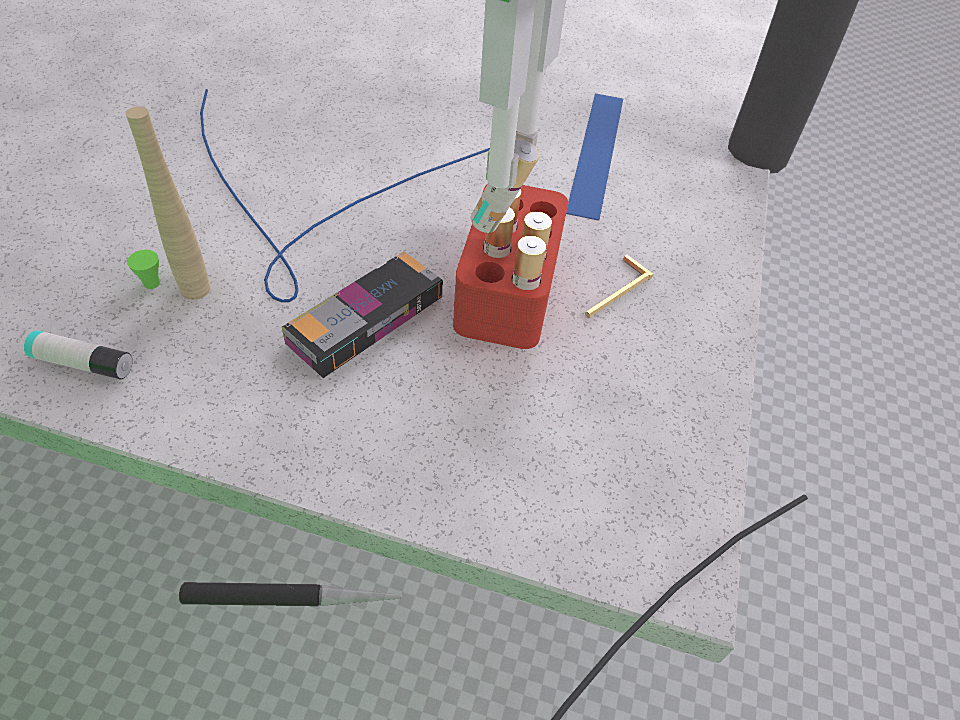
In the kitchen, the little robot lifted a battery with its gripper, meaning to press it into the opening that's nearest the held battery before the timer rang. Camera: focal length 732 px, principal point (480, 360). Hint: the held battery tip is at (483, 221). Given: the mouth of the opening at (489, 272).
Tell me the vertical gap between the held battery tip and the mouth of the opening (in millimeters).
38.0 mm
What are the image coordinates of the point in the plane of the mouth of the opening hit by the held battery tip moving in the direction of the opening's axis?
(479, 264)
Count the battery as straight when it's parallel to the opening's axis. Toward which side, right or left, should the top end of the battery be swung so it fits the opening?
left
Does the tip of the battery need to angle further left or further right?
Further right
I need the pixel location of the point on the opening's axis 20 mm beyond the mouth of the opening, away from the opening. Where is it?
(492, 250)
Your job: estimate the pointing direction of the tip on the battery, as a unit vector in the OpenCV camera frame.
[-0.36, 0.47, 0.81]
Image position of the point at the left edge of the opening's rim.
(475, 270)
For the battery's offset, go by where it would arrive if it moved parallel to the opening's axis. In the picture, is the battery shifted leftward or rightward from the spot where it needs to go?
It's shifted leftward.
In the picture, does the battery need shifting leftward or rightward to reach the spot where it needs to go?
It needs shifting rightward.
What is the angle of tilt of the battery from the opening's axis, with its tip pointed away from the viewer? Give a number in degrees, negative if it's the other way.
7
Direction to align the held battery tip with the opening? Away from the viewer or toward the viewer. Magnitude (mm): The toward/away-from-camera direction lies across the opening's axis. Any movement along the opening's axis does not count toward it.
Toward, 6.0 mm
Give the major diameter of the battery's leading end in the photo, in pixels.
29 px
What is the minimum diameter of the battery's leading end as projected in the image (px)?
20 px
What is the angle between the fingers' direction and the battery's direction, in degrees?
20°
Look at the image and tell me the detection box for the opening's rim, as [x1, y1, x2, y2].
[475, 261, 504, 282]
